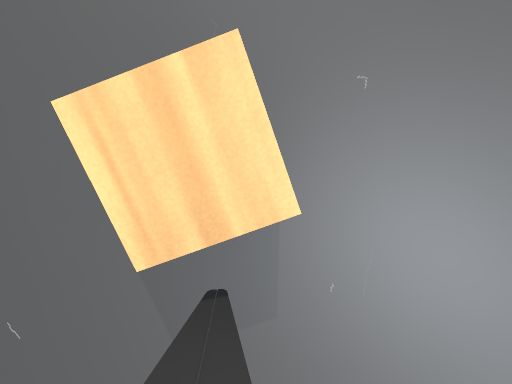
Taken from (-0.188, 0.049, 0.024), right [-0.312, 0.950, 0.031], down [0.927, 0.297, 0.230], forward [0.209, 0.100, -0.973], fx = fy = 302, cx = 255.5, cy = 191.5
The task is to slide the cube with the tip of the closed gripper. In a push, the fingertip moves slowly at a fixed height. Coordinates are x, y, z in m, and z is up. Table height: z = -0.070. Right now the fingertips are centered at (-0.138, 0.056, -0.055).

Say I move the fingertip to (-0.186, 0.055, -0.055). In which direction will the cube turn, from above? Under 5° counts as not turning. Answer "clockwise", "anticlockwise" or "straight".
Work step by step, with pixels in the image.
The push goes from (217, 294) to (266, 136).
In the image, it goes mostly up.
The center of mass is at (197, 151).
The push's line passes right of the center of mass.
Pushing up, right of the center of mass, turns it counterclockwise.
Answer: anticlockwise

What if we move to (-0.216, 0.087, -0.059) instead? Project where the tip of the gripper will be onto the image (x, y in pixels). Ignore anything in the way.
(420, 63)

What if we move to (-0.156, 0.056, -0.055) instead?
(236, 239)

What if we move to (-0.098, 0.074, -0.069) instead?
(238, 380)
